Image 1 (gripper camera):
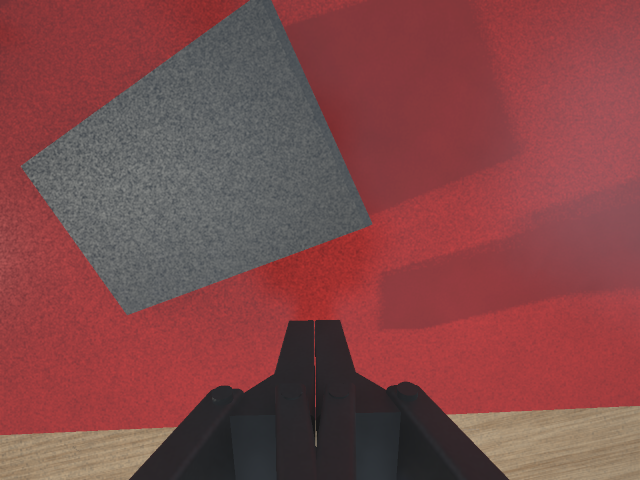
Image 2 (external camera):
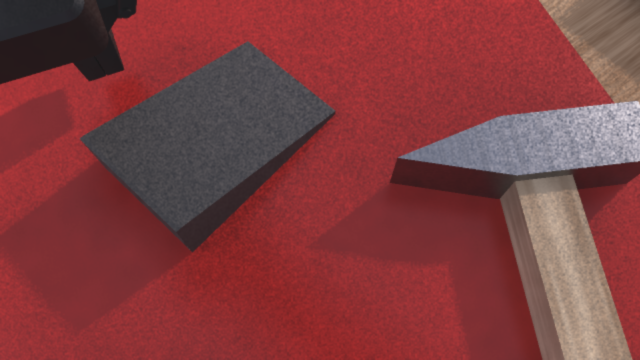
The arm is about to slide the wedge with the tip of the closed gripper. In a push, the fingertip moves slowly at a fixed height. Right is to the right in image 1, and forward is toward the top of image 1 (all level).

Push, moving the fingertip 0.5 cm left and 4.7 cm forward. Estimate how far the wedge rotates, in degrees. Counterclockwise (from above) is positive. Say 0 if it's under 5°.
19

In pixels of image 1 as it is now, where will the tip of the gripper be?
(298, 209)

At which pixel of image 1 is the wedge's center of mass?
(222, 171)
